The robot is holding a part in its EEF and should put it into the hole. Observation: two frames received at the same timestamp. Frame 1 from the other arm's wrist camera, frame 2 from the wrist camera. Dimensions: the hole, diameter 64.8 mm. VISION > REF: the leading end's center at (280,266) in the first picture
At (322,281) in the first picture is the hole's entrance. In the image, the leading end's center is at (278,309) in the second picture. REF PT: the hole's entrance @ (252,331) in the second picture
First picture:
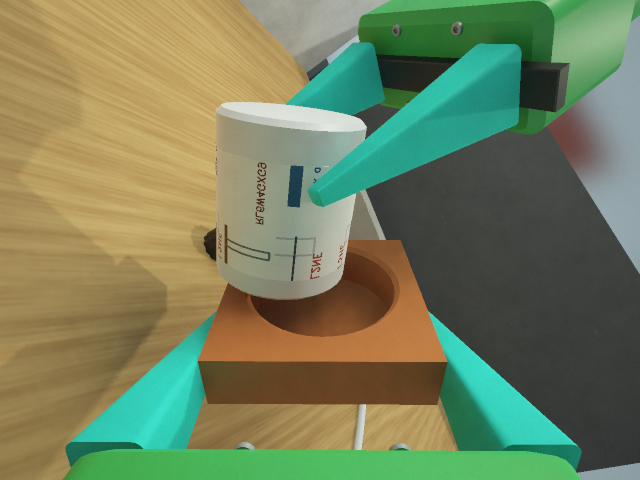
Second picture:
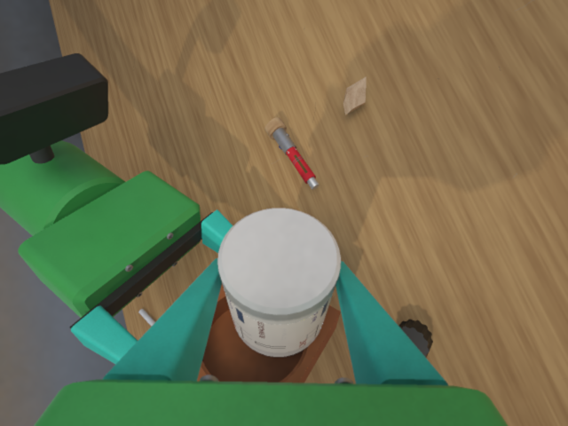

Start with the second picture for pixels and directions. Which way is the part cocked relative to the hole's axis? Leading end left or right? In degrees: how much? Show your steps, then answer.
Leading end at (278,309)
50 mm back along its center line: (279,271)
If it were straight, that would be at (279,259)
The difference has a component of 1.2 px left
At about 1.95 px/mm, that's 1.2 / 1.95 = 0.6 mm
Its tail end leans asin(0.6 / 50) = 1° that way, so its leading end points right
Final answer: 1° right

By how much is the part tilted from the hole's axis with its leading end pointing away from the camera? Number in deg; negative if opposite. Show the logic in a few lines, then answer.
Leading end at (278,309)
50 mm back along its center line: (279,271)
If it were straight, that would be at (279,259)
The difference has a component of 10.8 px towards the camera
At about 1.58 px/mm, that's 10.8 / 1.58 = 6.8 mm
Its tail end leans asin(6.8 / 50) = 8° that way, so its leading end points away from the camera
Final answer: 8

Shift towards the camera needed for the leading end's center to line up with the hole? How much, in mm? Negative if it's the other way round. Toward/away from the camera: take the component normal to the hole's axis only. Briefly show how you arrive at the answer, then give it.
The second picture: leading end at (278,309), hole at (252,331)
The first picture: leading end at (280,266), hole at (322,281)
Let g be the gap along the axis, d the offset away from the second picture's camera, and s the offset to the right in the second picture
s ≈ 16.4 mm
In the second picture it looks 10.6 mm out along the axis: 0.44 g + 0.89 d - 0.08 s = 10.6
In the first picture it looks 6.8 mm out along the axis: 0.81 g - 0.36 d + 0.46 s = 6.8
Solving: g = 4.1 mm, d = 11.3 mm
Final answer: 11.3

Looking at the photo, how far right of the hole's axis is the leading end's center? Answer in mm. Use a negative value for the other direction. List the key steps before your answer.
Leading end at (278,309), hole at (252,331)
Gap along the axis ≈ 4.1 mm
Pushed straight in, it lands at (278,312)
Its miss has a component of 26.4 px right
Scale that way ≈ 1.61 px/mm
Offset = 26.4 / 1.61 = 16.4 mm
Final answer: 16.4
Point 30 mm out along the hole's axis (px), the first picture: (322,221)
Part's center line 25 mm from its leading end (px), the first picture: (284,216)
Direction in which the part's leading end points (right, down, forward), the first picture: [-0.11, 0.90, 0.42]
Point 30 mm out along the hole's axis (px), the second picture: (250,305)
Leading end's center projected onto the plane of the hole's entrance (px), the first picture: (281,273)

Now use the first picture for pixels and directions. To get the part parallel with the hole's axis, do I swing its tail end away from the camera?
No

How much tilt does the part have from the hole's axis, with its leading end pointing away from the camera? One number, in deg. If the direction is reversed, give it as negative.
-4
